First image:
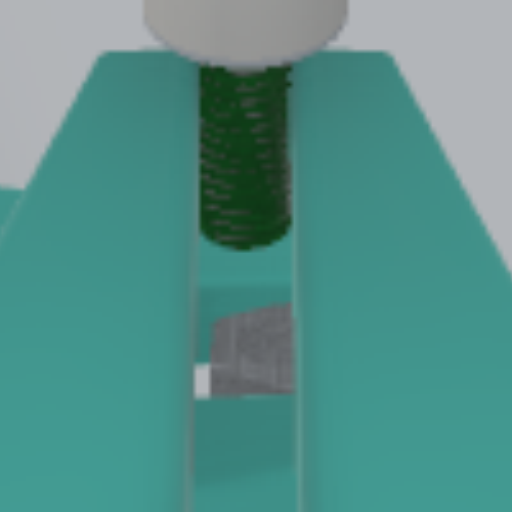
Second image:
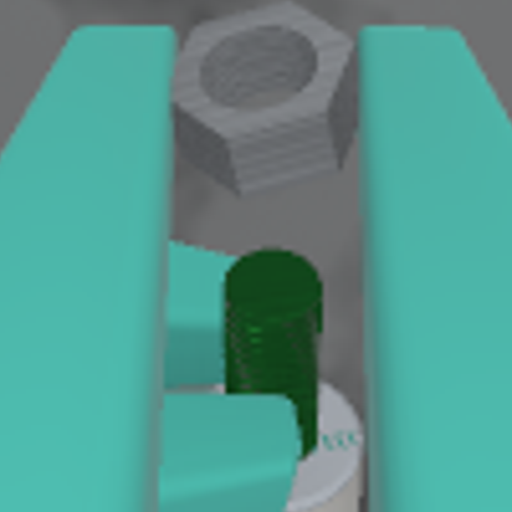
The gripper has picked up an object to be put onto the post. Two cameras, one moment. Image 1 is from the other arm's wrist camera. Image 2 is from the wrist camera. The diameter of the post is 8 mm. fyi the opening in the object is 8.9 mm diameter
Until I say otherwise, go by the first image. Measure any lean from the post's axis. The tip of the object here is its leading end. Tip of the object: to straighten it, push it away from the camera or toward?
Toward

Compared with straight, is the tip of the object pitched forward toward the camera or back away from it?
The tip is pitched back away from the camera.

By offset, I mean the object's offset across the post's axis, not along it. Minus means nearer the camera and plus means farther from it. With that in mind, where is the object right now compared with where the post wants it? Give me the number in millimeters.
+0.8 mm

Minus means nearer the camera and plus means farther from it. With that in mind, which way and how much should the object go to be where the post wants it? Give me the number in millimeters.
-0.8 mm

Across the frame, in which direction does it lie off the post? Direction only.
right

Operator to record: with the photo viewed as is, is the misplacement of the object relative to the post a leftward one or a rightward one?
Rightward

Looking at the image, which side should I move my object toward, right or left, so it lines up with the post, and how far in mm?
Left, 3.7 mm
